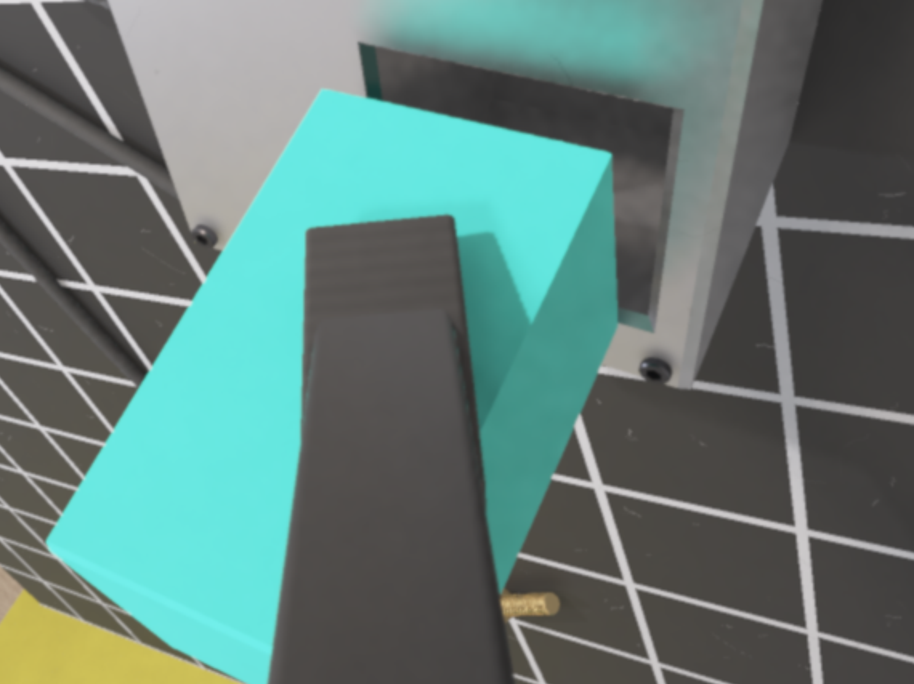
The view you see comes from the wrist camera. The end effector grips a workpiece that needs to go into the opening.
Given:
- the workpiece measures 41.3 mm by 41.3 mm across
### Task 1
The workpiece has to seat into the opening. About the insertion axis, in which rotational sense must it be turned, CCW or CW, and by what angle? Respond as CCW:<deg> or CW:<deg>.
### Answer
CW:2
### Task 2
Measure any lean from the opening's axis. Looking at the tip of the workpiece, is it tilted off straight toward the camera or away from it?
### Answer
Toward
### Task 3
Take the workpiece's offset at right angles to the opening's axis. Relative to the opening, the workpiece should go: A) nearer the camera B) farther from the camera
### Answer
A
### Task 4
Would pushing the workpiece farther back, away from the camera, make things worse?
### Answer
Yes
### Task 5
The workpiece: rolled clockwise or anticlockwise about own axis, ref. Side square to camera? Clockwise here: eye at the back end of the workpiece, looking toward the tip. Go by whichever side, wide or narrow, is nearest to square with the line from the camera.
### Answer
Anticlockwise
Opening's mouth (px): x=514, y=195
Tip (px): x=479, y=210
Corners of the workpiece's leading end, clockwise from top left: x=329, y=89, x=608, y=152, x=615, y=319, x=385, y=253
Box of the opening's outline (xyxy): [369, 53, 669, 324]
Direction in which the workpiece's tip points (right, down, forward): [0.45, -0.82, 0.36]
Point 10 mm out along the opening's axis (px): x=487, y=243
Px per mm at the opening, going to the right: 6.8
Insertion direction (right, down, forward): [0.45, -0.75, 0.48]
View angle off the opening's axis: 50°
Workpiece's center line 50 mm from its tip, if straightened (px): x=322, y=486
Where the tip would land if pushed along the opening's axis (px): x=491, y=190
